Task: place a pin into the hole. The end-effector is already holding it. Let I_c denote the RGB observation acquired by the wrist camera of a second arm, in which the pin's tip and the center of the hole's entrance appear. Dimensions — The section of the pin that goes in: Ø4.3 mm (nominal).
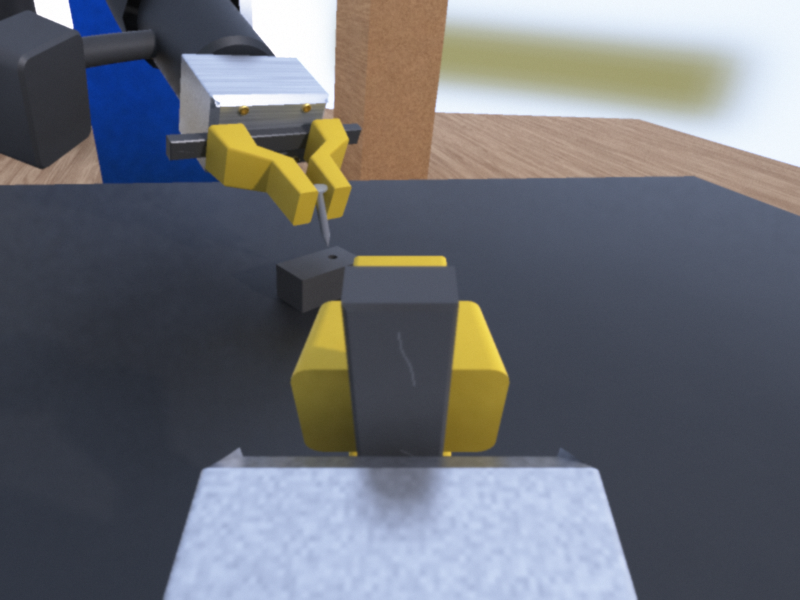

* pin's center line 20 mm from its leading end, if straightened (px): (328, 208)
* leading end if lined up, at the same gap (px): (332, 248)
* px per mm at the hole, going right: 2.0
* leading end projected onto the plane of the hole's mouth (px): (327, 254)
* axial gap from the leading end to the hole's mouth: 4.8 mm
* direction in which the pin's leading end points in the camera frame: [0.07, 0.80, 0.59]
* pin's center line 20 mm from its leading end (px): (321, 210)

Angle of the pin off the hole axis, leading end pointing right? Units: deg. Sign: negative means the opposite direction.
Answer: 10

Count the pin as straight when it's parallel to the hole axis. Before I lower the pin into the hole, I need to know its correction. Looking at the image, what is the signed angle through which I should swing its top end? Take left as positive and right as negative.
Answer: -10°

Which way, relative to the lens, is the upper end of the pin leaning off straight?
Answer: Toward the lens

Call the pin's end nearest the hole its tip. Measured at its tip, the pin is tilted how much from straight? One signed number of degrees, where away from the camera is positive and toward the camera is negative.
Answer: +6°
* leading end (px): (327, 246)
